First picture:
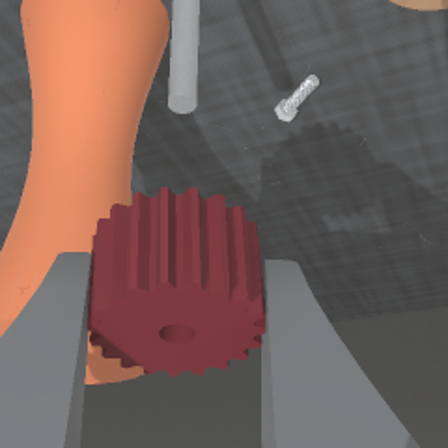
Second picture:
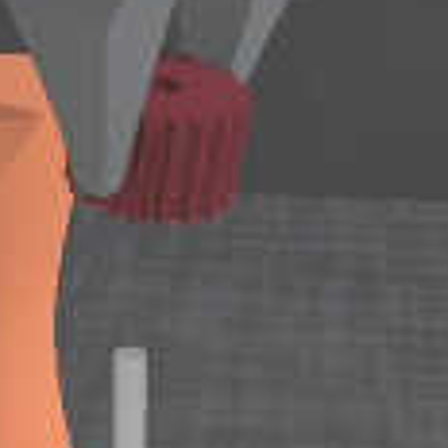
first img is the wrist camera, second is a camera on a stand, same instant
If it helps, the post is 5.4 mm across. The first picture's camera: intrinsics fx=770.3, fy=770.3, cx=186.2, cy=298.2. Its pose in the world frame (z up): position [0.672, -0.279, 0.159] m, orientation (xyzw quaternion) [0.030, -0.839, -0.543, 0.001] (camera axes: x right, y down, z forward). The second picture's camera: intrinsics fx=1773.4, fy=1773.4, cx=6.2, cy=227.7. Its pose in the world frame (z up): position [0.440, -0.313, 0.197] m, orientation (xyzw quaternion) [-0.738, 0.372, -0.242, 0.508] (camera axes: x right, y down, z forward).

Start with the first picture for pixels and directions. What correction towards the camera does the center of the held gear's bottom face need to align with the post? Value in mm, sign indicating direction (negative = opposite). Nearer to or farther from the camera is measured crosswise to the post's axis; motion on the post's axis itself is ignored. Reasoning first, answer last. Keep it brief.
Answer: The first picture: leading end at (176, 243), post at (182, 104)
The second picture: leading end at (148, 183), post at (130, 353)
Let g be the gap along the axis, d the offset away from the first picture's camera, and s the offset to the right in the first picture
s ≈ -0.1 mm
In the first picture it looks 22.7 mm out along the axis: 0.79 g + 0.62 d = 22.7
In the second picture it looks 2.9 mm across the axis (right is positive): -0.85 d - 0.53 s = 2.9
Solving: g = 31.4 mm, d = -3.3 mm
Answer: -3.3

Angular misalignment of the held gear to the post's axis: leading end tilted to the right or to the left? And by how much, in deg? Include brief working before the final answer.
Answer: Leading end at (176, 243)
10 mm back along its center line: (176, 291)
If it were straight, that would be at (174, 297)
The difference has a component of 2.4 px to the right
At about 6.16 px/mm, that's 2.4 / 6.16 = 0.4 mm
Its rear end leans asin(0.4 / 10) = 2° that way, so its leading end points to the left
Answer: left, 2°

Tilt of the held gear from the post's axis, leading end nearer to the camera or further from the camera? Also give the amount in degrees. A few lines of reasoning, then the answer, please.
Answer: If it were straight, the held gear would be seen about 62° from end-on
It's seen about 52° from end-on
Its rear end leans 62 - 52 = 10° nearer to the camera, so its leading end points further from the camera
Answer: further, 10°
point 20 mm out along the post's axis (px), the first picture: (178, 195)
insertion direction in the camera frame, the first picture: [0.03, -0.91, 0.41]
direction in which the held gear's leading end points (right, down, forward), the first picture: [-0.01, -0.83, 0.56]
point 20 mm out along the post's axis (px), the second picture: (130, 245)
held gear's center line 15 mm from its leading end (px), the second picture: (161, 101)
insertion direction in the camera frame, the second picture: [0.02, 0.93, 0.37]
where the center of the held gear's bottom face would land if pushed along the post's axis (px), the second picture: (147, 357)
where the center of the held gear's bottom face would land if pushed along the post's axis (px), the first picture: (182, 93)
